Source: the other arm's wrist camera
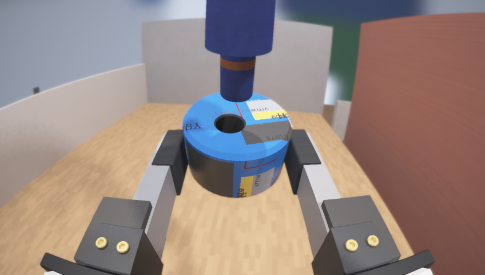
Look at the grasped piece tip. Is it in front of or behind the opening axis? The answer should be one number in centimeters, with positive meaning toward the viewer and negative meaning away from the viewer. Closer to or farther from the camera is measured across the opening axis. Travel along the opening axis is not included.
0.39
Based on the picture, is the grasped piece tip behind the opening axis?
no
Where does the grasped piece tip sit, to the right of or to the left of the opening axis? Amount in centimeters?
0.23 cm right
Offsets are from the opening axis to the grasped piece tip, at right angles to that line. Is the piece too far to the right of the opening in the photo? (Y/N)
Y
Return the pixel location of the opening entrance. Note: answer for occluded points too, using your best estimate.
(230, 123)
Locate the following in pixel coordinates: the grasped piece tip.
(236, 94)
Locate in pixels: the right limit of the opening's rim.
(244, 123)
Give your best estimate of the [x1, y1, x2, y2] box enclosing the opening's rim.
[215, 114, 244, 132]
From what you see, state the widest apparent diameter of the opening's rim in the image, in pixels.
29
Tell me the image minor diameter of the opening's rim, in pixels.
18
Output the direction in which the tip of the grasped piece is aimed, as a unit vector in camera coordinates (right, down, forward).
[-0.05, 0.76, 0.65]
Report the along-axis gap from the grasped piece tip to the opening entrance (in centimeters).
1.83
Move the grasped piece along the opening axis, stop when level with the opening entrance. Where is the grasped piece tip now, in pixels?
(234, 128)
